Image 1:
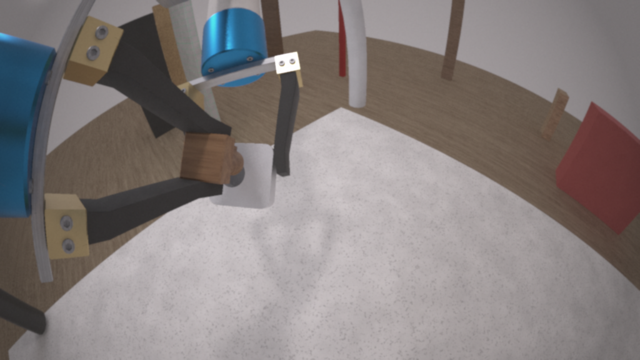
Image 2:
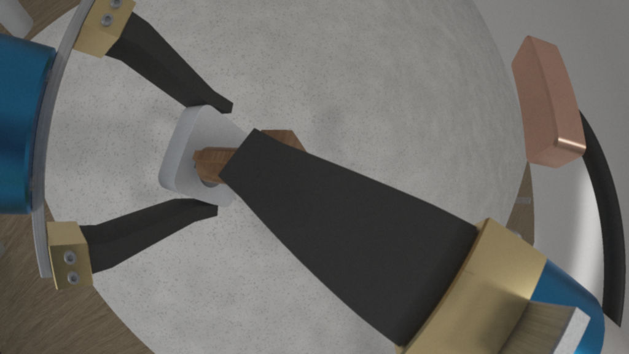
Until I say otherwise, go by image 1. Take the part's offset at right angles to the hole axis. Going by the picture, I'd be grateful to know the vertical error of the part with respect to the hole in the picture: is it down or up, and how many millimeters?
Up, 7.1 mm

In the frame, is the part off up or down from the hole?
up

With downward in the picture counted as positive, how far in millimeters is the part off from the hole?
-7.1 mm

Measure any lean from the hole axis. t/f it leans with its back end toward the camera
true

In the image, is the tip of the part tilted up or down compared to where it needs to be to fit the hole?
up

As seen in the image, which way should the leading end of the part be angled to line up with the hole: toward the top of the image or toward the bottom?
bottom

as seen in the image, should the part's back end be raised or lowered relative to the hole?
it should be raised.

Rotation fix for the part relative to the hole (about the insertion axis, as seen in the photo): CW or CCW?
CCW

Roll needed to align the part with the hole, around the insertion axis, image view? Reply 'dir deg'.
ccw 3

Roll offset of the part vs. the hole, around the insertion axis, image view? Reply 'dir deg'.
cw 3
